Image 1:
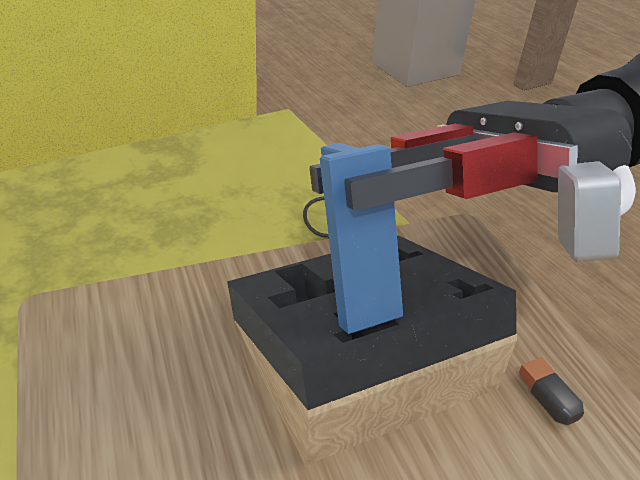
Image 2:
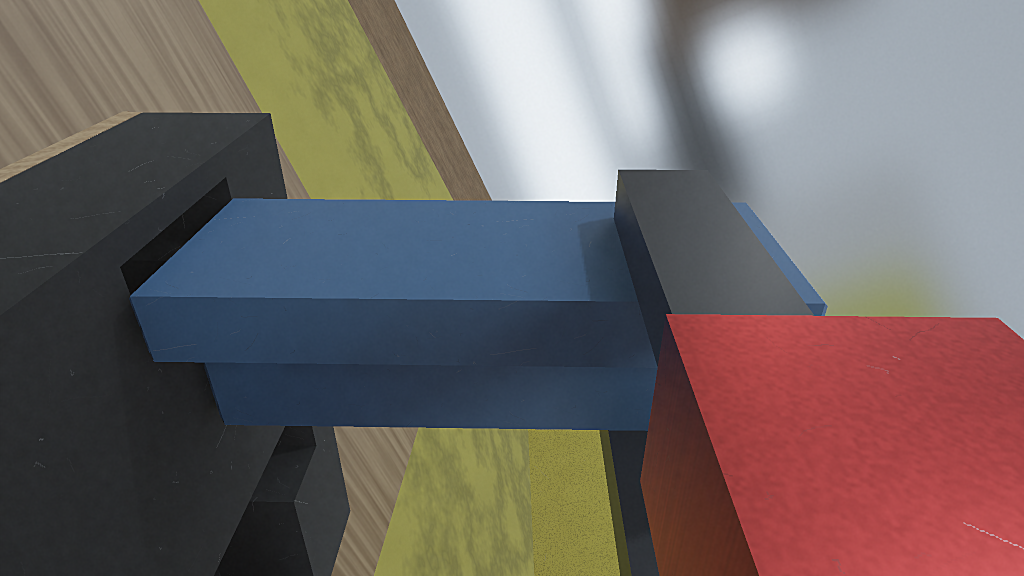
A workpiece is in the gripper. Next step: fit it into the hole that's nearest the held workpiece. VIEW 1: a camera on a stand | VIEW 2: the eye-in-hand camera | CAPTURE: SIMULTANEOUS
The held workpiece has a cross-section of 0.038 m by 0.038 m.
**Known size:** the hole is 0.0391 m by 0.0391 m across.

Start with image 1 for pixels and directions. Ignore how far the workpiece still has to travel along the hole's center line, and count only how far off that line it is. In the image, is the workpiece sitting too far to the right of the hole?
Yes

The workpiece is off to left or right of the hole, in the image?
Right

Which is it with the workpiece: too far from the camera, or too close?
Too far from the camera, 4.0 mm.
